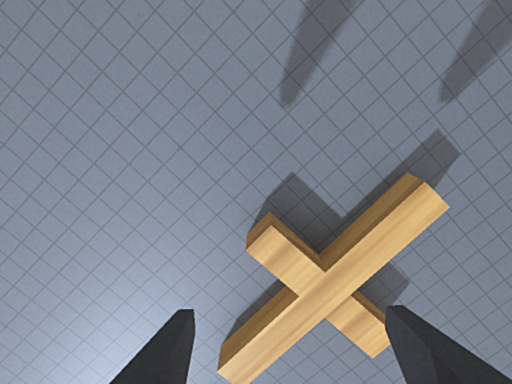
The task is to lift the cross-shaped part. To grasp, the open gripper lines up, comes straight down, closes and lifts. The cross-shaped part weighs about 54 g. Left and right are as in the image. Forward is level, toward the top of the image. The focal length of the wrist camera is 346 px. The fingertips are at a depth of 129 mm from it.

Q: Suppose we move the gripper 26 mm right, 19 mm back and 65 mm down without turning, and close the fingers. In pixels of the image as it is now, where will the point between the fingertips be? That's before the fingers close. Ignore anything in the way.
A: [323, 276]

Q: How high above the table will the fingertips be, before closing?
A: 5 mm

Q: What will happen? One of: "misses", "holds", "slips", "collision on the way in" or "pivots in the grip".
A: holds
